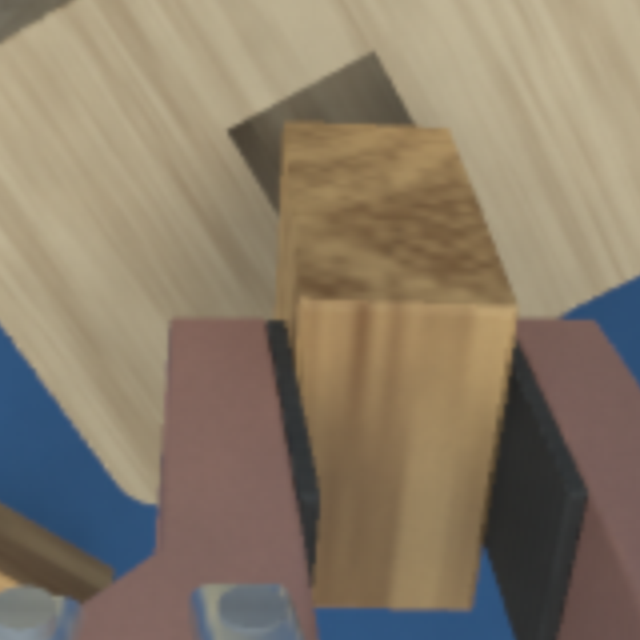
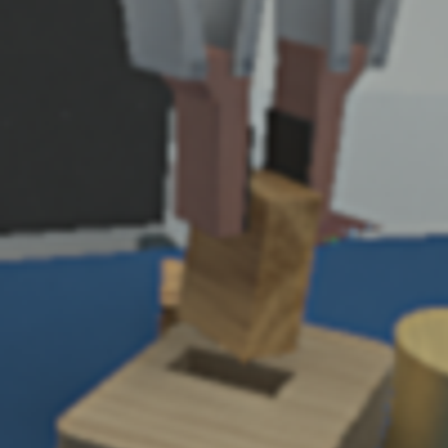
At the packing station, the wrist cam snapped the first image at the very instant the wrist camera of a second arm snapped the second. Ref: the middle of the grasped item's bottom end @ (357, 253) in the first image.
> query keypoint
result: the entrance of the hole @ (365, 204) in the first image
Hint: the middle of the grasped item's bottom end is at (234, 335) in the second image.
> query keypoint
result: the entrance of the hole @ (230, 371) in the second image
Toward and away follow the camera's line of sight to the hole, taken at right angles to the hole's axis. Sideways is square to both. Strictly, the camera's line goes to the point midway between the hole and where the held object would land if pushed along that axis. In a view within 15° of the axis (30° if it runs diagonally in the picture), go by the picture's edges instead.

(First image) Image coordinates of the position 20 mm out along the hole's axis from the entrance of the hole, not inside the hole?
(388, 273)

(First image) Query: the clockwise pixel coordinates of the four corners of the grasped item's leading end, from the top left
(289, 125), (441, 131), (418, 372), (277, 368)

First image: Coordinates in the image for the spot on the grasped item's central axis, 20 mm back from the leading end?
(370, 330)

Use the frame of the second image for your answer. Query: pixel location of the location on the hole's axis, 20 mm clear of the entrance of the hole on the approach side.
(236, 308)

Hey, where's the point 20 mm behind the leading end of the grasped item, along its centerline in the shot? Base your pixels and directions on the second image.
(244, 271)

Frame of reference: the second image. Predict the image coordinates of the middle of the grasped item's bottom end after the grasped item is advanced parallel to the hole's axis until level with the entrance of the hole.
(231, 366)

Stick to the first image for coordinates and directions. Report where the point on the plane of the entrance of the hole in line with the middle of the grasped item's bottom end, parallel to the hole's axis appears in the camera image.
(346, 220)

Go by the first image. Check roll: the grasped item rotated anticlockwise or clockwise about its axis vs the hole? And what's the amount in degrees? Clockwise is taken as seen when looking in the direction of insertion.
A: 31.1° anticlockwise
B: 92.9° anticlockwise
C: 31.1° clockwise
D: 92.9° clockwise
C

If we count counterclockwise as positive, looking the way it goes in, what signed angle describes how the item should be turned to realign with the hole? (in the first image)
31.1°

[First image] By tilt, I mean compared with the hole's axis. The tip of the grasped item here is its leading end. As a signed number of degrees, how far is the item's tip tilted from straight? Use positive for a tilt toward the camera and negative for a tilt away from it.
-1.6°

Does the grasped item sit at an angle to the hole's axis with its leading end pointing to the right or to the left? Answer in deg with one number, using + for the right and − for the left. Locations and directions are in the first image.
2.8

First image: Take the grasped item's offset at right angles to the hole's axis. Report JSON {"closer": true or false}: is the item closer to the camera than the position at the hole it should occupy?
{"closer": false}

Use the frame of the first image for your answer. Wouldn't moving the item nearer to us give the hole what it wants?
Yes
